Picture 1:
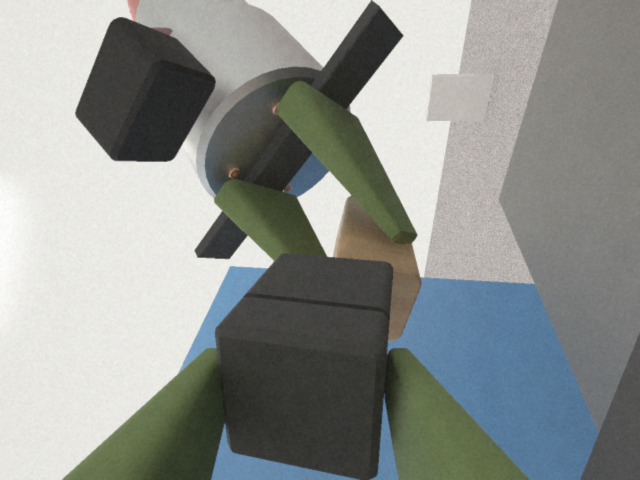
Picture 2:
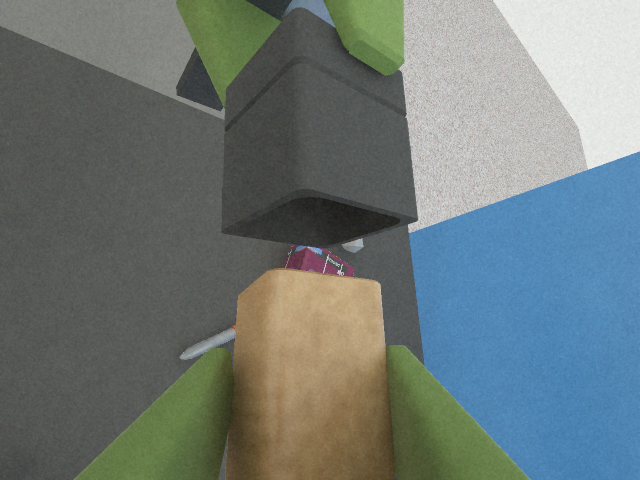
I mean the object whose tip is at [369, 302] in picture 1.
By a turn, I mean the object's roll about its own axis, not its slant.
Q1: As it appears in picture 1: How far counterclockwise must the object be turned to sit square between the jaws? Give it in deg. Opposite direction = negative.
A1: -26.7
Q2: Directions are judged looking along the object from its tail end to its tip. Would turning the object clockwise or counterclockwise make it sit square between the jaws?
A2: Counterclockwise
